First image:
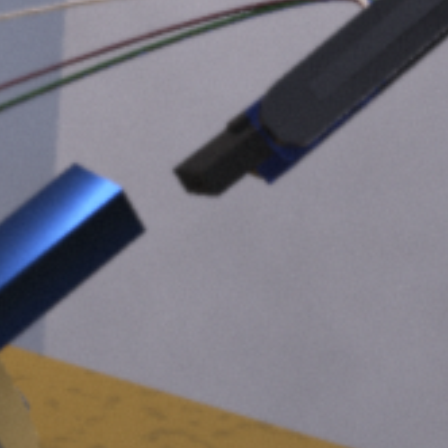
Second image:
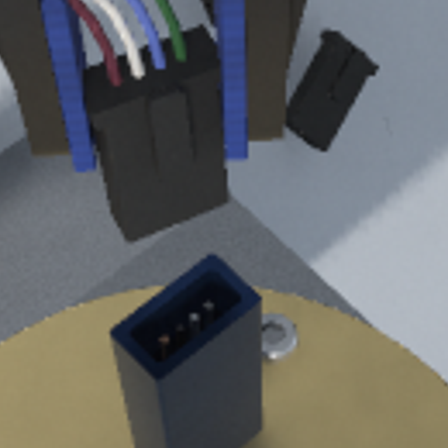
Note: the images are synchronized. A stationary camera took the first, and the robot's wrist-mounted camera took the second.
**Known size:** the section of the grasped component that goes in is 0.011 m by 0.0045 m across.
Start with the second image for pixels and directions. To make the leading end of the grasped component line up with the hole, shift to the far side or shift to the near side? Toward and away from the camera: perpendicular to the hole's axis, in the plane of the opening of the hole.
near side
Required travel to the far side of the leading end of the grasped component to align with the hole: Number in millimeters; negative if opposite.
-6
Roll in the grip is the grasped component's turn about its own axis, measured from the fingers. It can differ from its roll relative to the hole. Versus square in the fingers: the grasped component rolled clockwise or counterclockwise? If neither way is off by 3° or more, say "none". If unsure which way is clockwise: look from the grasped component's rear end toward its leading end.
counterclockwise
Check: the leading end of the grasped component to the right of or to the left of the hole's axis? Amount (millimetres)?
0 mm
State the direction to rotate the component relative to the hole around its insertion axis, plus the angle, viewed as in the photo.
counterclockwise, 16.1°
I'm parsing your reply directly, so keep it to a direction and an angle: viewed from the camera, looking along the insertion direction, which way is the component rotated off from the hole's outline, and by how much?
clockwise 16.1°
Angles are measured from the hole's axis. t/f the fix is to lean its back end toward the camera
true
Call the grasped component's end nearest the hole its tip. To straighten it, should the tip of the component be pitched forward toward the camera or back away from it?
The tip should be pitched back away from the camera.
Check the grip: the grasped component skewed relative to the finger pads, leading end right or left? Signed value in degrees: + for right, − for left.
+1.5
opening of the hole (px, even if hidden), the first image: (110, 196)
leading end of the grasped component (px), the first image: (193, 184)
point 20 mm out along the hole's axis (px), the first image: (216, 110)
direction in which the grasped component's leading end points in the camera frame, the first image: [-0.74, 0.54, -0.40]
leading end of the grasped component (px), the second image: (170, 208)
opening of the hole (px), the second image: (186, 315)
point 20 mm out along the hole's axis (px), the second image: (173, 204)
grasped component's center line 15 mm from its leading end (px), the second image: (155, 107)
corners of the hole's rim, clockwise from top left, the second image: (126, 332), (211, 267), (244, 298), (159, 365)
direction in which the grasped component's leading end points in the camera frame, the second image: [-0.02, 0.46, 0.89]
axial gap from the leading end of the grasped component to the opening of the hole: 11 mm
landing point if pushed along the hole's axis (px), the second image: (177, 265)
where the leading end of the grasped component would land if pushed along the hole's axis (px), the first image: (137, 230)
